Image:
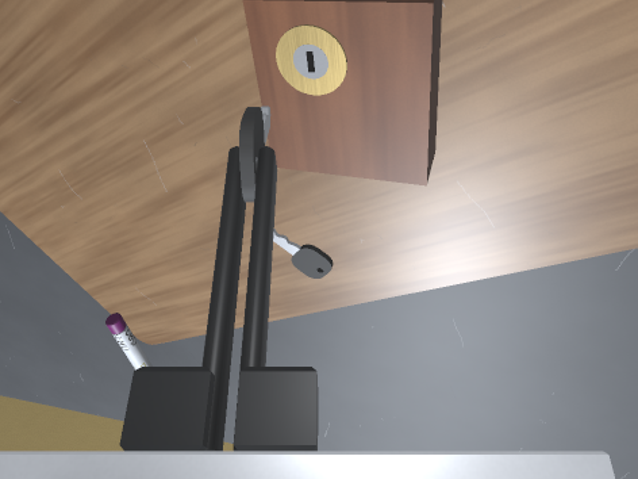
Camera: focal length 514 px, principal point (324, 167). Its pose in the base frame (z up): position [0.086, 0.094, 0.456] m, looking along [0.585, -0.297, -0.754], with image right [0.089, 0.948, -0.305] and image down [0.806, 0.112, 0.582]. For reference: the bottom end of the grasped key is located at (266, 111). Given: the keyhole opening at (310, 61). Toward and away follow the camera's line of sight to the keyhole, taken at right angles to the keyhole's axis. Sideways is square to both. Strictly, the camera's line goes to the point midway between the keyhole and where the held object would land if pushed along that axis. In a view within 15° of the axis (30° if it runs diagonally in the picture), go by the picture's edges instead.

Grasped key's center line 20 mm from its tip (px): (259, 134)
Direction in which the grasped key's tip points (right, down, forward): [0.00, -0.42, 0.91]
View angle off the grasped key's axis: 19°
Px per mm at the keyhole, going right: 2.7
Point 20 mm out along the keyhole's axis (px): (291, 86)
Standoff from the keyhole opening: 39.7 mm
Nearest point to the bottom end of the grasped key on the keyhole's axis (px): (269, 115)
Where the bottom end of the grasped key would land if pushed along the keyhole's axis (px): (308, 58)
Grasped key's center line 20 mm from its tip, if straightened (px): (239, 146)
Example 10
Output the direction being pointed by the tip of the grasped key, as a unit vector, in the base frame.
[0.20, -0.32, -0.93]
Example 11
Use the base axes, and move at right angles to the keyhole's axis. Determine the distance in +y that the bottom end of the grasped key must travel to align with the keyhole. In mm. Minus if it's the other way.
+0.7
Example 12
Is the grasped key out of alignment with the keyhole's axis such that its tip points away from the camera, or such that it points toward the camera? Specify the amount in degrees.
Away, 21°
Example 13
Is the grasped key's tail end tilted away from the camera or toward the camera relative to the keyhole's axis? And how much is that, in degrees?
Toward, 21°
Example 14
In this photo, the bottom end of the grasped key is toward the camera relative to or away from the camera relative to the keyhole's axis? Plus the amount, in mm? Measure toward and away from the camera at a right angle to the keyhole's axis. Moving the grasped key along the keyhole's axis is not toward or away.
Toward, 0.6 mm
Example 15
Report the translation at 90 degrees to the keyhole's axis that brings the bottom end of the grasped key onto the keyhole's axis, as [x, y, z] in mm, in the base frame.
[1.4, 0.7, 0.0]
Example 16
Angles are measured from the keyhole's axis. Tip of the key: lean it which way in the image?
Right
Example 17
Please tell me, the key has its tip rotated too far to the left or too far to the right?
Too far to the left.
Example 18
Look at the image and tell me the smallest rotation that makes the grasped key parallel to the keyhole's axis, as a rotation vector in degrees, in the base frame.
[19, 11, 0]
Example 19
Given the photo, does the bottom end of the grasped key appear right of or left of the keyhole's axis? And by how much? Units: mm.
Left, 1.5 mm
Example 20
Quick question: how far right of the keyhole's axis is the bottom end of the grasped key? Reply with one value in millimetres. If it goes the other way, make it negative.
-1.5
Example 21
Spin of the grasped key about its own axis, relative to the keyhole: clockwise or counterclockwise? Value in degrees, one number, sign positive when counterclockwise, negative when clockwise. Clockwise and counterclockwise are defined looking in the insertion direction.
-3
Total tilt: 22°
